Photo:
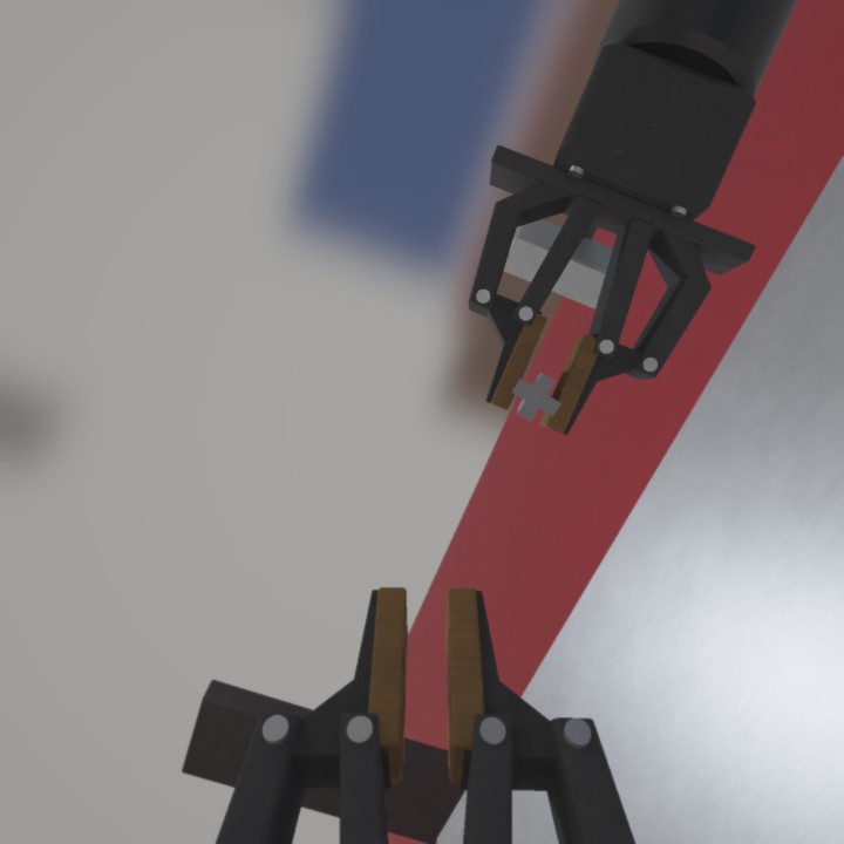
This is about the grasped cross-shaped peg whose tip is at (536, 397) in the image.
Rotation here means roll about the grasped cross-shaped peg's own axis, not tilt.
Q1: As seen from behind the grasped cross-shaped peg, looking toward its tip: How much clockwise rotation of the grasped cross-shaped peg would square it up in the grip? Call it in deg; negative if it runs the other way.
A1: 8
